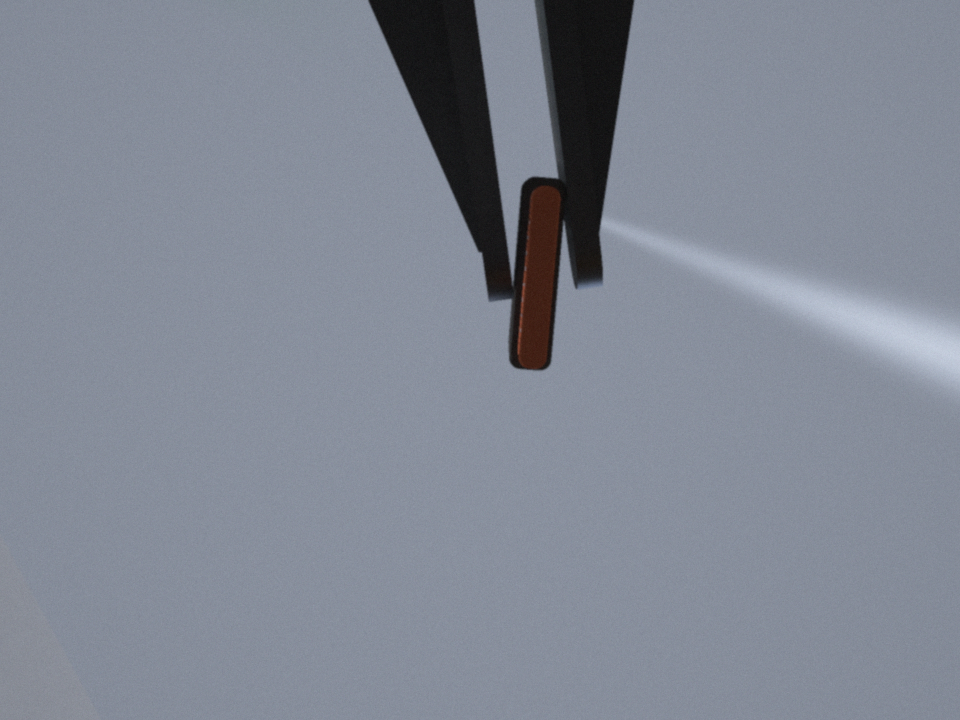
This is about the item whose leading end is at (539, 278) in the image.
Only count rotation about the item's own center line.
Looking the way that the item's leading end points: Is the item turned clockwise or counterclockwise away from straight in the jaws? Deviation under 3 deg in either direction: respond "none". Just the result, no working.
Counterclockwise
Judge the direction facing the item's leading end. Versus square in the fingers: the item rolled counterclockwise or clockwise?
Clockwise
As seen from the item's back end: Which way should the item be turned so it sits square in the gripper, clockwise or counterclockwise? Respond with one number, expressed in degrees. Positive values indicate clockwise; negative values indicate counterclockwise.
12.5
